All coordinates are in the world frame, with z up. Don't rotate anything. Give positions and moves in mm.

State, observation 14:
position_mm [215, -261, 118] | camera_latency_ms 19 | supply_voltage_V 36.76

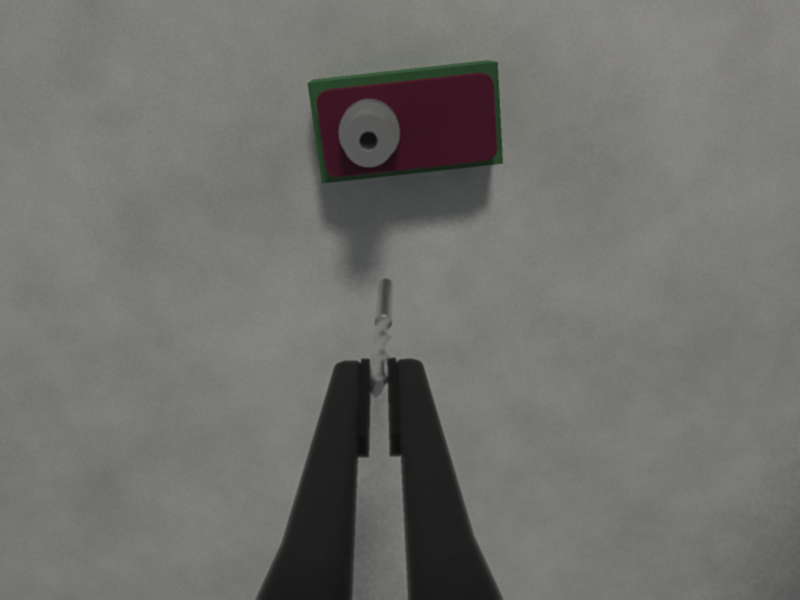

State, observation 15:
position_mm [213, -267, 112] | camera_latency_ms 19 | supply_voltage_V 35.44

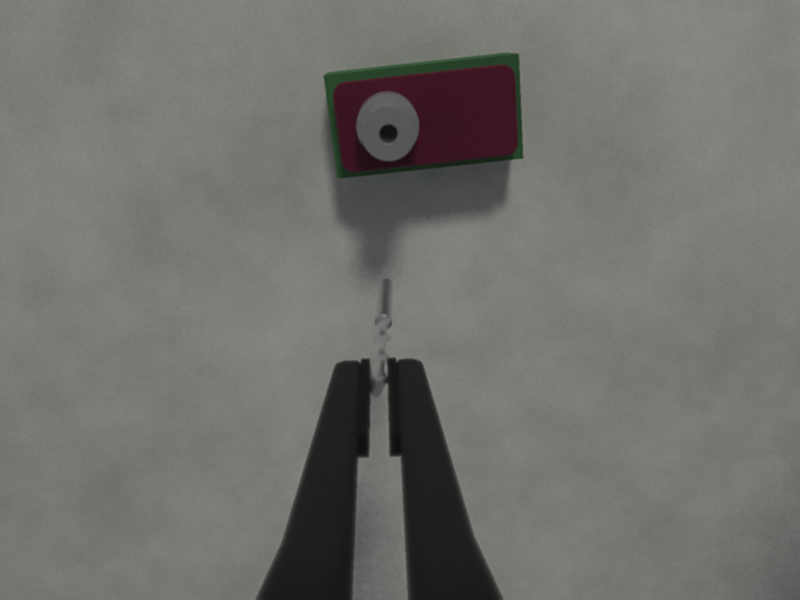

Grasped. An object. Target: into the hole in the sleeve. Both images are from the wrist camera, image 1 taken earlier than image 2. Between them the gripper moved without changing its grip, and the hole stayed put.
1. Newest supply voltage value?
35.44 V

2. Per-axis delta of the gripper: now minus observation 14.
[-2, -6, -6]

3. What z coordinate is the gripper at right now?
112 mm
